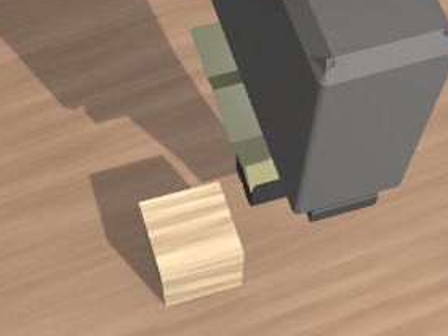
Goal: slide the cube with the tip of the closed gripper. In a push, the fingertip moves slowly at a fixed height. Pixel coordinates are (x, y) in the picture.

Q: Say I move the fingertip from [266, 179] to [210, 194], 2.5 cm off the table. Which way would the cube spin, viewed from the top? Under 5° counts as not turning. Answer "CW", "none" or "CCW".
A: CCW
